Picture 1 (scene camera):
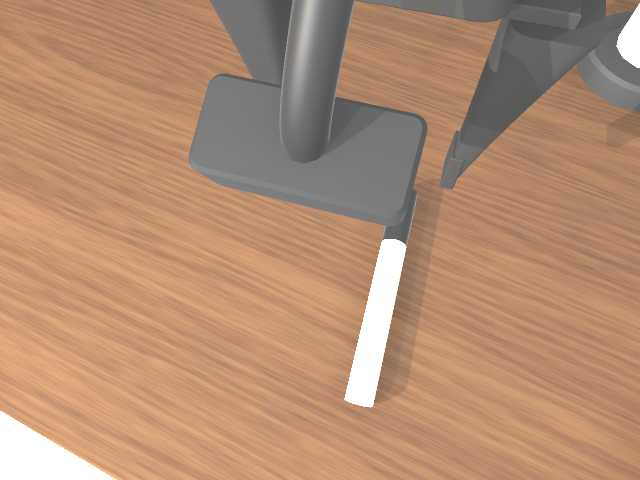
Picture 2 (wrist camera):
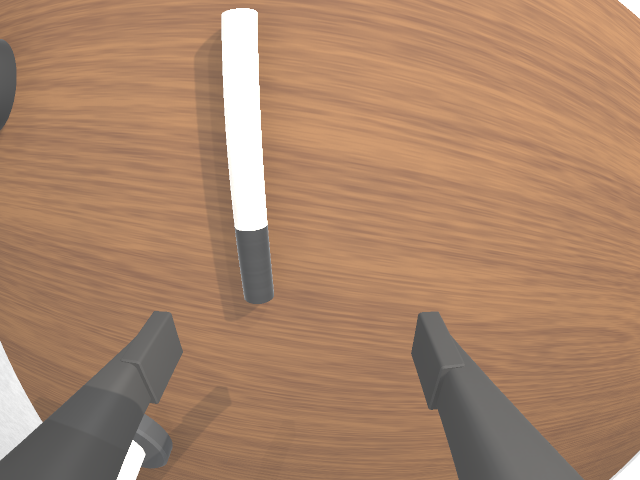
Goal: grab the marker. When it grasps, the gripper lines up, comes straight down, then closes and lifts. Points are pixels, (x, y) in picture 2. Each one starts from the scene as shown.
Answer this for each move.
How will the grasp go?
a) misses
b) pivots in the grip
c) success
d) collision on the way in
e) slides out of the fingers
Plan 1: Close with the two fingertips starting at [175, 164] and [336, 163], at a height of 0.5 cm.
c
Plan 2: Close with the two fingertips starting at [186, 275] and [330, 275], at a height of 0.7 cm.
c
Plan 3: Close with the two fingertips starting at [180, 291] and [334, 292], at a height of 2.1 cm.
a
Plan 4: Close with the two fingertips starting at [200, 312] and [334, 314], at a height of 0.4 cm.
a
